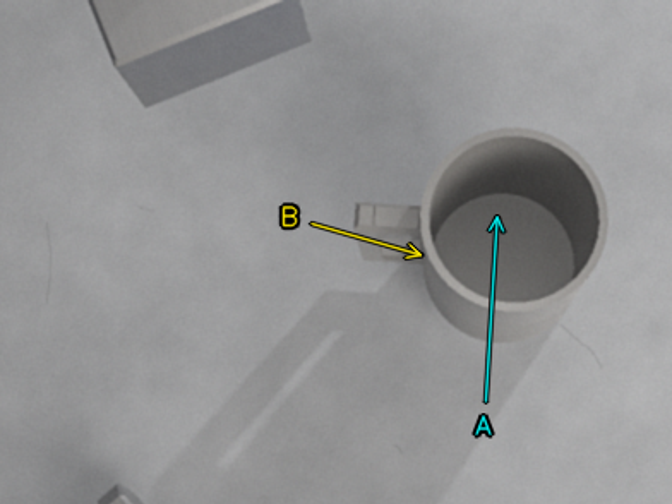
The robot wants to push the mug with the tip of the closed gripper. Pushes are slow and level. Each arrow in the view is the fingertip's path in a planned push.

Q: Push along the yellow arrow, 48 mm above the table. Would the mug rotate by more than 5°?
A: Yes.
